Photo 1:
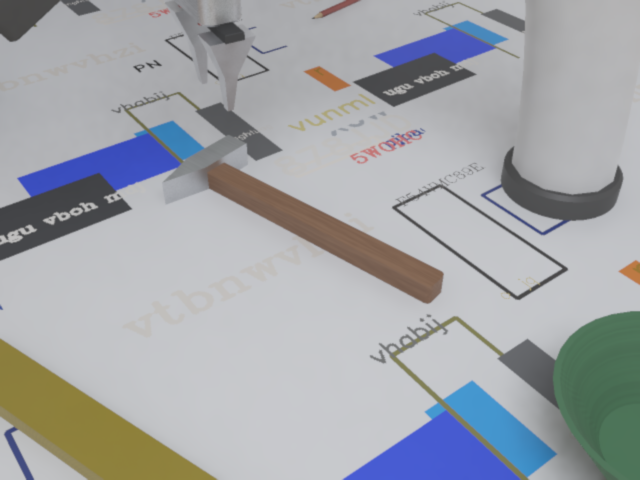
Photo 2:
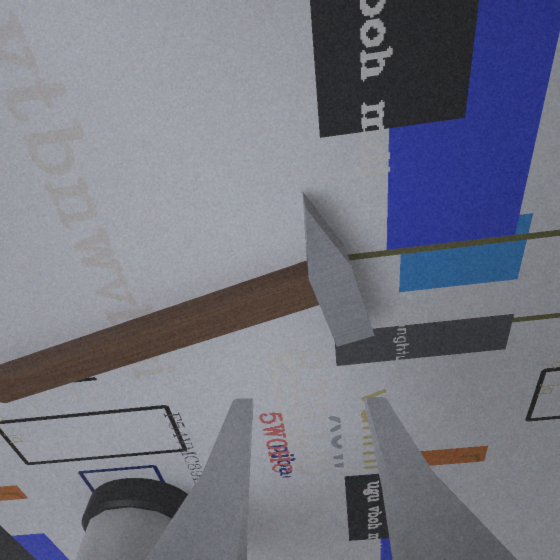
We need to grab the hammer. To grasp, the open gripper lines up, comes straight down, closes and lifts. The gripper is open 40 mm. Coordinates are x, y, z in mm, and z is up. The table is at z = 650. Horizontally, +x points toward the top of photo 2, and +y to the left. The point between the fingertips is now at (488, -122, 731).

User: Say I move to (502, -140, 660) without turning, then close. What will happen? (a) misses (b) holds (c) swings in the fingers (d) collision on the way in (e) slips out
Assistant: b
